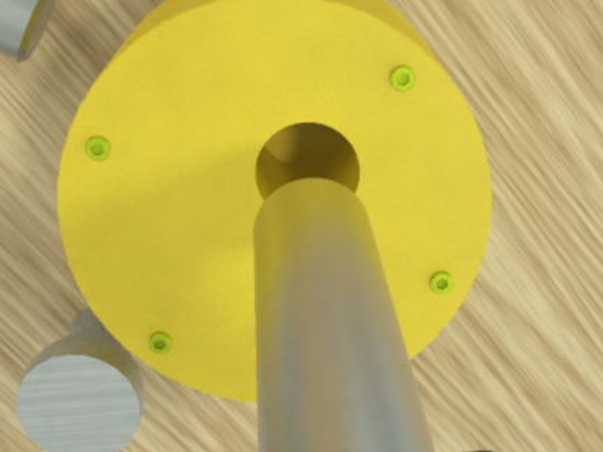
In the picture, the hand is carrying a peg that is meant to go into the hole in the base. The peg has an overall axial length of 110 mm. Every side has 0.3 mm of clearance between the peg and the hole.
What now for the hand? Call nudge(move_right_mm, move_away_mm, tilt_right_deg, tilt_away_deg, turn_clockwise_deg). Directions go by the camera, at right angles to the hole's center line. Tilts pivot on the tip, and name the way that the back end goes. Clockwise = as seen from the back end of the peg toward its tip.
nudge(0.1, -2.2, -2, -3, 0)
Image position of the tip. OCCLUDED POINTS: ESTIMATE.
(311, 230)
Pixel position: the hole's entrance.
(307, 173)
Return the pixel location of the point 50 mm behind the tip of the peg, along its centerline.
(329, 352)
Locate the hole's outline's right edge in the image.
(360, 169)
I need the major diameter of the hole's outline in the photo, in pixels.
105 px
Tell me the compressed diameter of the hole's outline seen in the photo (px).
100 px
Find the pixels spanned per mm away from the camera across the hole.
4.1
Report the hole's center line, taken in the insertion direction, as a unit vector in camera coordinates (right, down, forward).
[-0.02, -0.40, 0.92]
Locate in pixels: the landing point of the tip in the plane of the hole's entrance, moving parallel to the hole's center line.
(308, 182)
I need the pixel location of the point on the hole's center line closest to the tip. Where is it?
(311, 220)
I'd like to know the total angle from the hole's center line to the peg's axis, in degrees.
3°
